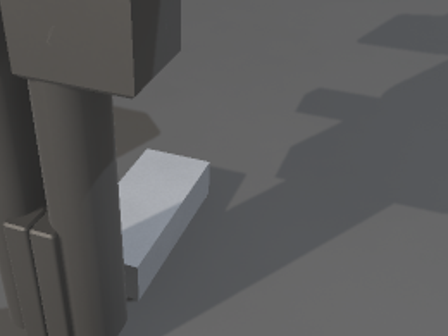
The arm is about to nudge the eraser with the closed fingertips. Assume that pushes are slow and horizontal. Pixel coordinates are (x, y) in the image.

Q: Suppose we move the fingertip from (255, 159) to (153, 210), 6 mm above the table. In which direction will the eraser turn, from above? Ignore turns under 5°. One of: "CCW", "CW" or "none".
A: CCW
